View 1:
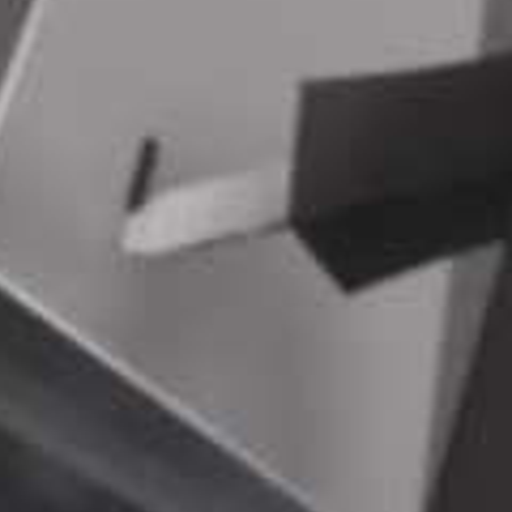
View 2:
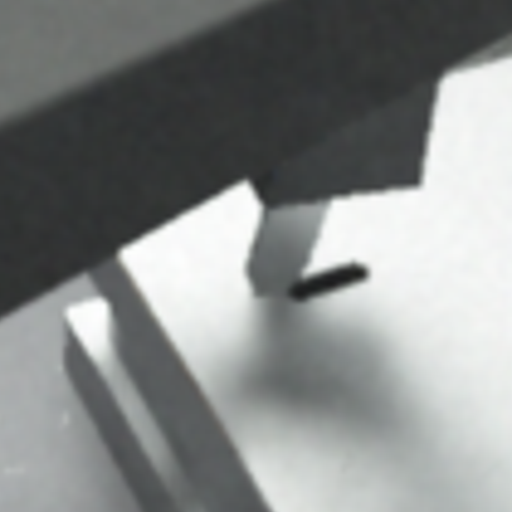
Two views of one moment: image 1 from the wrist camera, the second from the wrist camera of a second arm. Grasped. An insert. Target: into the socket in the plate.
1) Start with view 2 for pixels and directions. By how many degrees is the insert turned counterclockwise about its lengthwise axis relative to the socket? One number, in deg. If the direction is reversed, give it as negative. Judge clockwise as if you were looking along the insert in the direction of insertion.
-4

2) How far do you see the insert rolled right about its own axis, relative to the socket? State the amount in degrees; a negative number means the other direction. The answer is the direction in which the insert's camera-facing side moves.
-4

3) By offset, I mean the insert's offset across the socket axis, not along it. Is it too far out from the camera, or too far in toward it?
Too far in toward the camera, 3 mm.

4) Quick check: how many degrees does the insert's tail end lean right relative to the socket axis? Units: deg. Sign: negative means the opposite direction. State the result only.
7

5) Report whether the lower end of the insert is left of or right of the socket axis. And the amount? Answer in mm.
left, 5 mm

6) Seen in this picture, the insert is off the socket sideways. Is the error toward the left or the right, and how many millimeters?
Toward the left, 5 mm

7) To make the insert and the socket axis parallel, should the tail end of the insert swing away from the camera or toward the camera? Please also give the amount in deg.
toward, 4 deg

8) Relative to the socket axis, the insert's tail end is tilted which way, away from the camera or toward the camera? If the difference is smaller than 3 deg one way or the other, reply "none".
away

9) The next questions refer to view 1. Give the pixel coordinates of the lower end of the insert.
x=127, y=233

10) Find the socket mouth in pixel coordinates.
x=142, y=177

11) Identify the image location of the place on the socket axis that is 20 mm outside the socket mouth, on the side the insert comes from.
x=371, y=152

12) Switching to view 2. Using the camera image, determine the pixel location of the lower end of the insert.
x=268, y=293

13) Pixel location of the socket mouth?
x=328, y=280

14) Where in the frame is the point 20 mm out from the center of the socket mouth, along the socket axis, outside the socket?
x=356, y=108

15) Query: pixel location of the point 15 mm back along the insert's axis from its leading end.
x=311, y=160

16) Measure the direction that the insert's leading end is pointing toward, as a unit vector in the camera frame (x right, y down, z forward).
[-0.19, 0.75, 0.63]

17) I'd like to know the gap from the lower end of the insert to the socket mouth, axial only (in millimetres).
0 mm

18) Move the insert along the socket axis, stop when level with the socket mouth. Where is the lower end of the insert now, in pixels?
x=267, y=296

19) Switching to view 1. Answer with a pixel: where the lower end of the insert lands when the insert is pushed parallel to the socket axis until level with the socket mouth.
x=123, y=233

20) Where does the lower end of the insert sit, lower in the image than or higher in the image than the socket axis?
lower

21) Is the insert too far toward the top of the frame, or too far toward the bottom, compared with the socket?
Too far toward the bottom
